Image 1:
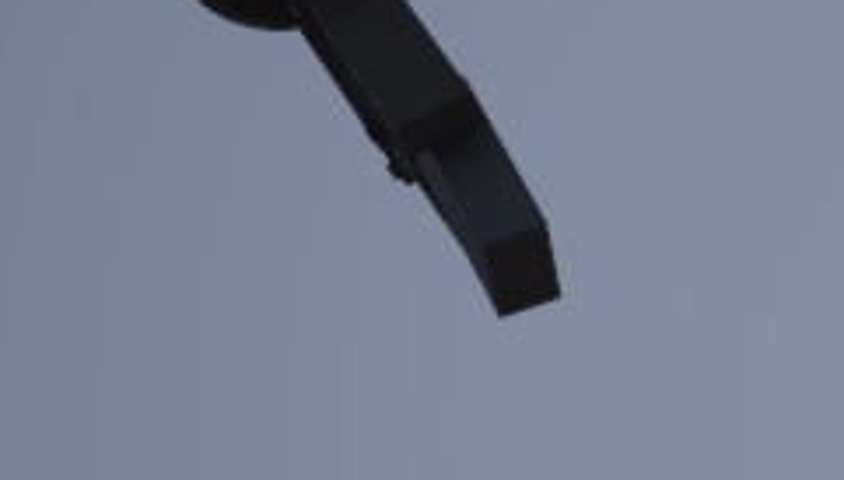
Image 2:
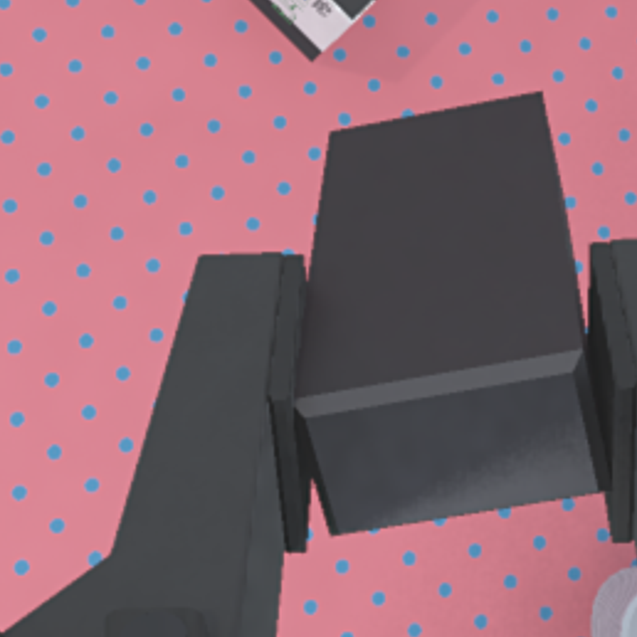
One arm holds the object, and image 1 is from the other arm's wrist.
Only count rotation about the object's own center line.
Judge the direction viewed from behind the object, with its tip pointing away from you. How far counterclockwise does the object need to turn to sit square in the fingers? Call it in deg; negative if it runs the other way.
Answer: -9.8
